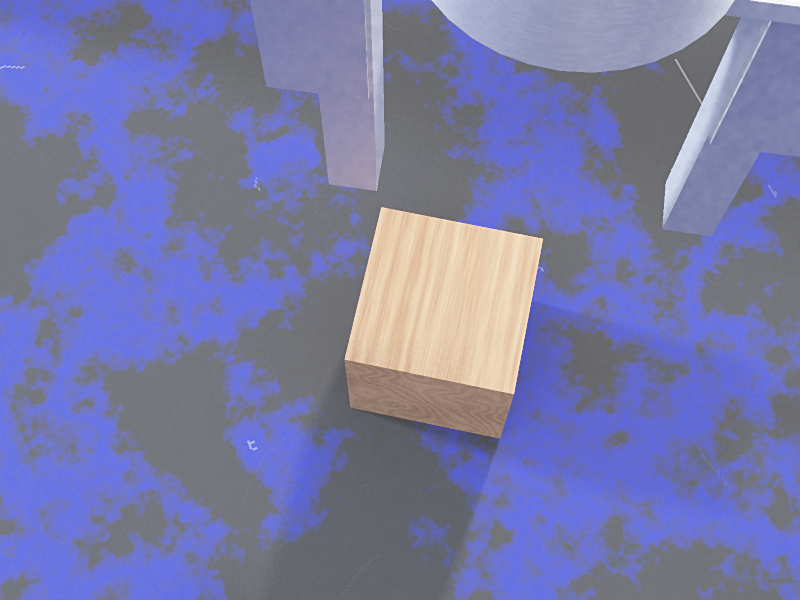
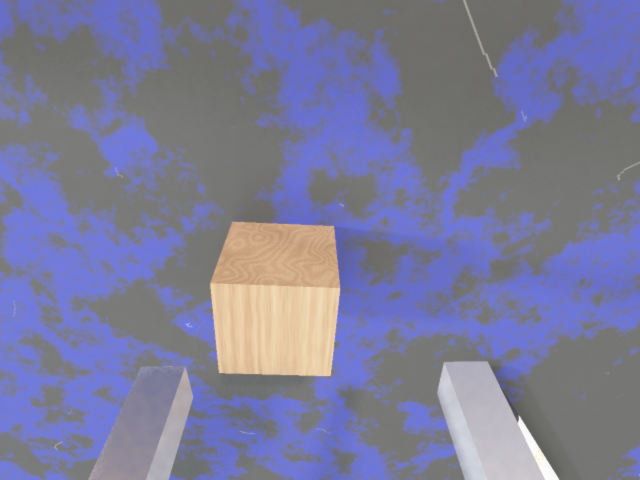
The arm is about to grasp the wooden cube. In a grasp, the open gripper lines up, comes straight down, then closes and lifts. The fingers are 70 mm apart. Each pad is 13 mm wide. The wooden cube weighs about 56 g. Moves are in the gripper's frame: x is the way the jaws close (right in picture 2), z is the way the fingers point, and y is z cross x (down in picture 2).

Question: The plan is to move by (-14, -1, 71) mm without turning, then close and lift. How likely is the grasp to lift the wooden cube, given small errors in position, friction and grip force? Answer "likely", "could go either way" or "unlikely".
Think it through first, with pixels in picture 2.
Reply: Open fingertips: (199, 245) and (361, 243)
Their height above the table: 11 mm
Way in: clear.
The fingers overlap it by 35 mm from their tips.
Width at the pads: 45 mm
Once gripped, the pads press on it head-on.
Weight: about 56 g
Center of mass: (279, 295), 20 mm horizontally from the middle of where it's gripped
The pads can hold that.
Answer: likely

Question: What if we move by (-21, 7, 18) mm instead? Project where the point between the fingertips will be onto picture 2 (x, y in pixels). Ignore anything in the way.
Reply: (249, 350)
